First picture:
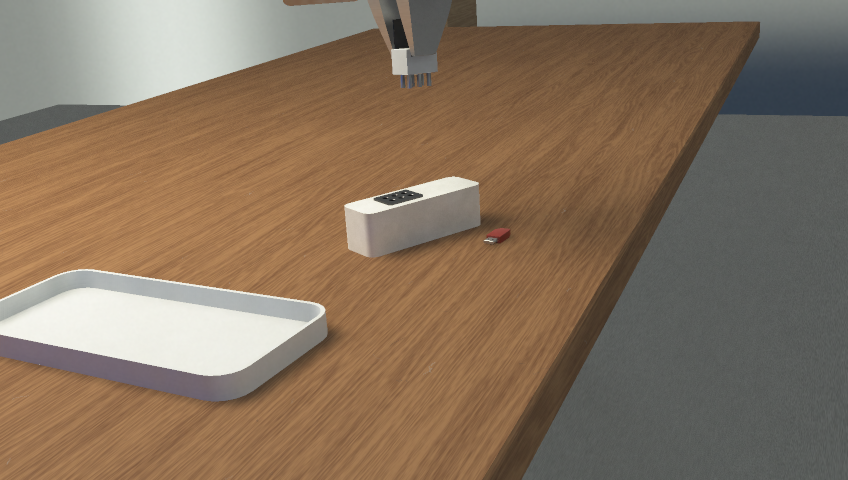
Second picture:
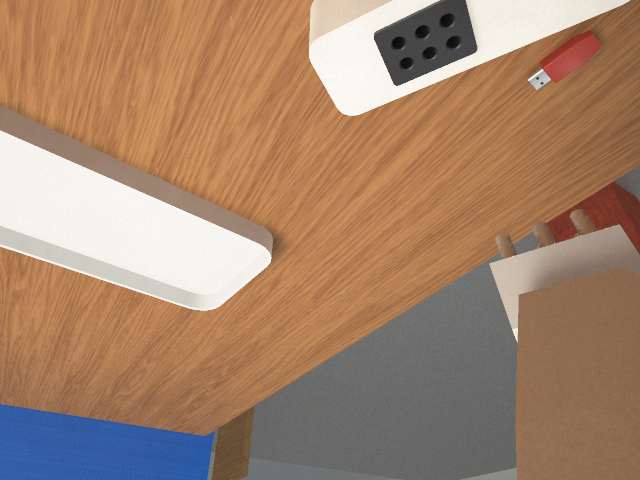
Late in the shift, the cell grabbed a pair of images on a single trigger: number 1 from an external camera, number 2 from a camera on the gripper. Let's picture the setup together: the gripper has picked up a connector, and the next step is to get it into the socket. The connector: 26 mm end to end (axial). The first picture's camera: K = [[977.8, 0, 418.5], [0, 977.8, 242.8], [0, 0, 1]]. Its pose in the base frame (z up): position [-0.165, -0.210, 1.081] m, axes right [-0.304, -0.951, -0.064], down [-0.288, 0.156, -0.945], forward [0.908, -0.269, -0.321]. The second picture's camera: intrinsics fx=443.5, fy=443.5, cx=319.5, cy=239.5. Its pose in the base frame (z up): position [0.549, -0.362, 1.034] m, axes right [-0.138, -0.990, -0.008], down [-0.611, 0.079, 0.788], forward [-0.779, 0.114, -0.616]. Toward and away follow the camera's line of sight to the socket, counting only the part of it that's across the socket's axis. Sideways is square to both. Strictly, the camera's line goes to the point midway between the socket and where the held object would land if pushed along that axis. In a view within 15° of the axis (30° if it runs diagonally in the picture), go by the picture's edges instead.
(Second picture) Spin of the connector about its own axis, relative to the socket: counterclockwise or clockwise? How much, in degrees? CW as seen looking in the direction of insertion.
0 degrees
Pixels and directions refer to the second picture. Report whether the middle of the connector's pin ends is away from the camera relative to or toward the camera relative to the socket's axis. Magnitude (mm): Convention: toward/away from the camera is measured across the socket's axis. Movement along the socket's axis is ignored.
Away, 13 mm
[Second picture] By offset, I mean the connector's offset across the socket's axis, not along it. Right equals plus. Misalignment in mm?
12 mm
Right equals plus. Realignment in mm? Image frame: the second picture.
-12 mm
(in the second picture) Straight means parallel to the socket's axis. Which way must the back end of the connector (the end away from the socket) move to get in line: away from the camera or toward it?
Away from the camera
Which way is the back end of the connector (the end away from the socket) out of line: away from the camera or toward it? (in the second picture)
Toward it
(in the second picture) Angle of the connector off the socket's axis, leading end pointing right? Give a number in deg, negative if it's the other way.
-3
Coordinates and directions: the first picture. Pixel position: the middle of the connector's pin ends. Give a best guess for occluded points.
[416, 86]
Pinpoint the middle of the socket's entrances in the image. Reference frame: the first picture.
[398, 196]
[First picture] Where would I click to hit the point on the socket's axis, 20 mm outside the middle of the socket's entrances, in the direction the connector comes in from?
[396, 168]
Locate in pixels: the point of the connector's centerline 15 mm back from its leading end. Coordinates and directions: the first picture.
[414, 64]
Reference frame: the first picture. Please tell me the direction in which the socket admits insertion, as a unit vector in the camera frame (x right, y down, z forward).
[0.06, 0.94, 0.32]
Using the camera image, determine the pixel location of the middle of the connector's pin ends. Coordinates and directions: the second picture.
[541, 237]
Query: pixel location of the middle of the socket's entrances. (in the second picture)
[426, 43]
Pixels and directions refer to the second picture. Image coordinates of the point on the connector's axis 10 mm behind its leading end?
[557, 271]
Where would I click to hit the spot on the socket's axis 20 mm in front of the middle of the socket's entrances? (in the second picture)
[435, 78]
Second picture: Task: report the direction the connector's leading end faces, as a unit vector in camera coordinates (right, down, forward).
[-0.01, -0.73, 0.68]
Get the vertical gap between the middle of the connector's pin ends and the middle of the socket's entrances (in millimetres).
76 mm
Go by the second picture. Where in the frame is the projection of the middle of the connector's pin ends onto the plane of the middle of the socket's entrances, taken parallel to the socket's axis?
[473, 59]
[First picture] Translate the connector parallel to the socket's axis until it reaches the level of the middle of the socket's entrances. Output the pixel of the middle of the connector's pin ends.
[423, 195]
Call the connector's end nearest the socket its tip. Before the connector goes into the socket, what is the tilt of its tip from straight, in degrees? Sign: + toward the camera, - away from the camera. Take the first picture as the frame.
+5°
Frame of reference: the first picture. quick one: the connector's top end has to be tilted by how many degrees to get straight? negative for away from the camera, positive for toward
+5°
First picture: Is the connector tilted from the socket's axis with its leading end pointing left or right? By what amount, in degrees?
0 degrees
